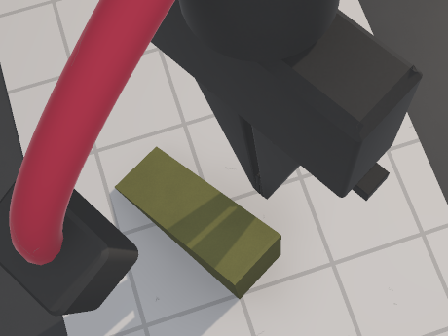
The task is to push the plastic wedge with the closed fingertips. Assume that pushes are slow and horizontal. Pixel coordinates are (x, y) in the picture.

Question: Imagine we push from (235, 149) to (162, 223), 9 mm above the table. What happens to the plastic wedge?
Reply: It slides, and turns counterclockwise by about 45° (seen from above).
